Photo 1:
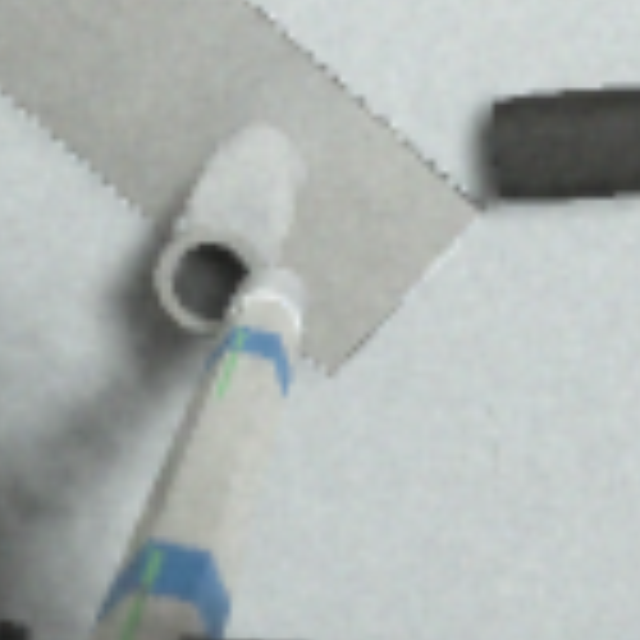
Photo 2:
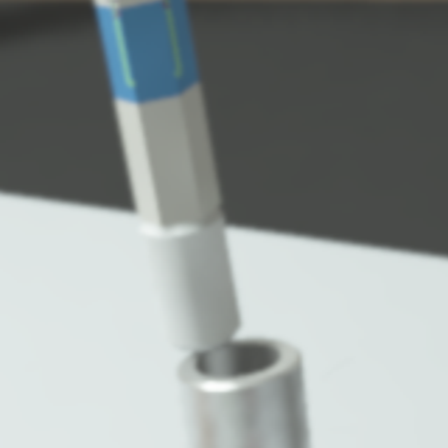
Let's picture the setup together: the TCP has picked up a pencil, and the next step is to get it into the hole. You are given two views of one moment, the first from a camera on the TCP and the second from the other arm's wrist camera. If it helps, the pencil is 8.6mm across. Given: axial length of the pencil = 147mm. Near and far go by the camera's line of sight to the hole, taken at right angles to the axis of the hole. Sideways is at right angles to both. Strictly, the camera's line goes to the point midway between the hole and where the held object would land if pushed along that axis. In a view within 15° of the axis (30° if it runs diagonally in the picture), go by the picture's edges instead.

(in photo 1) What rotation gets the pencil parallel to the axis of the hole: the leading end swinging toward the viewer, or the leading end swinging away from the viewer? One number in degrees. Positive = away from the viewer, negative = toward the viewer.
-3
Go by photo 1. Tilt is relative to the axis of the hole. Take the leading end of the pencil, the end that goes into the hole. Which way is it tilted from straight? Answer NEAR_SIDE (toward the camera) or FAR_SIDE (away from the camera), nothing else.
FAR_SIDE
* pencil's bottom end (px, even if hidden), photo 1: [273, 301]
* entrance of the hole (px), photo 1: [210, 281]
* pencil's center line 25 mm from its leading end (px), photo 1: [253, 357]
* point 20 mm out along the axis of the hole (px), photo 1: [188, 334]
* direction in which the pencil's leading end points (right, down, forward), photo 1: [-0.04, -0.21, 0.98]
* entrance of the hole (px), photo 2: [238, 360]
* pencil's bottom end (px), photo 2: [204, 338]
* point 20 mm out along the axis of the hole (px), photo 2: [214, 176]
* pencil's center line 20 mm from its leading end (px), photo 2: [171, 163]
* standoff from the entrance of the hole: 0.3 mm
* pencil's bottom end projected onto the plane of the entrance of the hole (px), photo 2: [204, 341]
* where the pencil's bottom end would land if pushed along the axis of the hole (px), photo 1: [273, 300]
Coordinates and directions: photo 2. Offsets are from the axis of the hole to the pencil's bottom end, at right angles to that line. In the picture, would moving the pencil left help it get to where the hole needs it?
No
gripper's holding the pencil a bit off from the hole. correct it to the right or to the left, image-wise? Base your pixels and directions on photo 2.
to the right
